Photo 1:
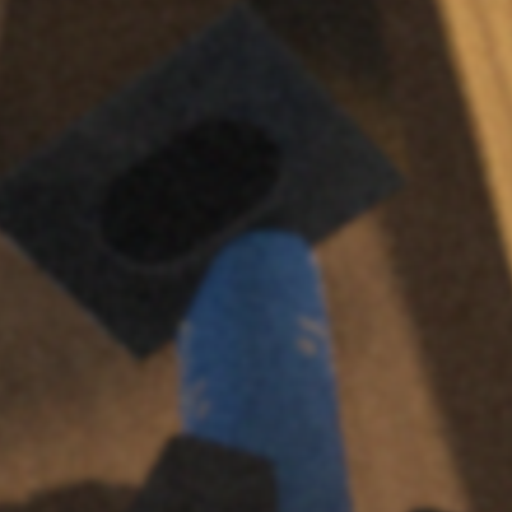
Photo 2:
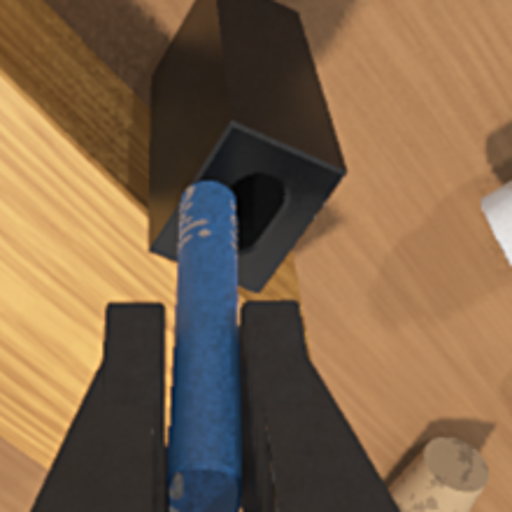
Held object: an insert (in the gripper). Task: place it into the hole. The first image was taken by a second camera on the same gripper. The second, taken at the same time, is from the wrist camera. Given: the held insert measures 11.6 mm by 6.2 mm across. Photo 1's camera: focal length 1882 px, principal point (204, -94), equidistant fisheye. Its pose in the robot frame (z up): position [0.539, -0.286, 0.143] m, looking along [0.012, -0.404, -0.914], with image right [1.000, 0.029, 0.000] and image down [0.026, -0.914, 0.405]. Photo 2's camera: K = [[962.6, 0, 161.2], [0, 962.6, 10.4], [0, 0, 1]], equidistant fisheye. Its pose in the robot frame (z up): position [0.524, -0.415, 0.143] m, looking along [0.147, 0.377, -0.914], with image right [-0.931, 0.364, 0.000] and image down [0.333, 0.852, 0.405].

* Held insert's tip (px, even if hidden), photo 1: (247, 304)
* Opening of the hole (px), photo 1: (187, 197)
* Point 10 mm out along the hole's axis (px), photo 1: (186, 294)
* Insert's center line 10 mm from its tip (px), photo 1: (257, 416)
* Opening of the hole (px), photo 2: (246, 215)
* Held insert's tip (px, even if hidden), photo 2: (207, 221)
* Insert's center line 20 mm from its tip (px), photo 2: (205, 336)
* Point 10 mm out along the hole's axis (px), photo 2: (252, 267)
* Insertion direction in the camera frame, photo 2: [0.00, -0.40, 0.91]
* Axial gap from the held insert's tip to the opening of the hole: 0.005 m
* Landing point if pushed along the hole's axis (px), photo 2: (205, 197)
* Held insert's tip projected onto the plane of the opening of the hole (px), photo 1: (246, 258)

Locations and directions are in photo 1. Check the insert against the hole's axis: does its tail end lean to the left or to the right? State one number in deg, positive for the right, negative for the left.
+2

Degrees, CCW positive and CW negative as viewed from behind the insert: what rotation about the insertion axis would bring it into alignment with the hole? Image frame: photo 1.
-27°

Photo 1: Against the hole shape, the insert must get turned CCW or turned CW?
CW

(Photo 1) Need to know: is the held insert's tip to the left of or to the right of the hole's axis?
Right

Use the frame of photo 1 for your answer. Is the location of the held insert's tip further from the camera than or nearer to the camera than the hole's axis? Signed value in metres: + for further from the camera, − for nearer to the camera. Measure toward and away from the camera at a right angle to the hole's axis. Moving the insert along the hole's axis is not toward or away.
+0.005

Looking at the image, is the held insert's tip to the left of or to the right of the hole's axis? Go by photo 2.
Left

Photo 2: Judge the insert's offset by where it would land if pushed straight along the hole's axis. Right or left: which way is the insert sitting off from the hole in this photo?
left
